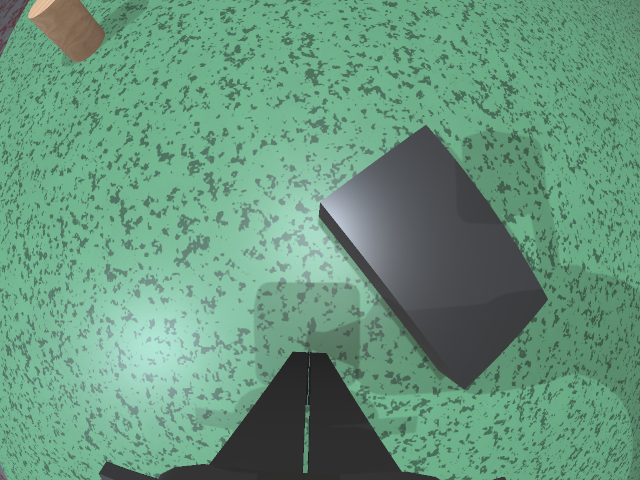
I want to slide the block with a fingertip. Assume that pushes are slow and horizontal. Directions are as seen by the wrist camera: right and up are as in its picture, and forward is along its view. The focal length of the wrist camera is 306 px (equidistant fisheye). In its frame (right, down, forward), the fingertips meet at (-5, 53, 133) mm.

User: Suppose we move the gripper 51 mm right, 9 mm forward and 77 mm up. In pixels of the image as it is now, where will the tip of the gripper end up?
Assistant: (414, 190)

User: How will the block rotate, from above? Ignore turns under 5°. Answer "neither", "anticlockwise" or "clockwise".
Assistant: clockwise

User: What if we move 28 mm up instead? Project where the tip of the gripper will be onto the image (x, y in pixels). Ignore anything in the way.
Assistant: (309, 296)

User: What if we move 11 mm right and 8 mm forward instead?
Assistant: (332, 350)
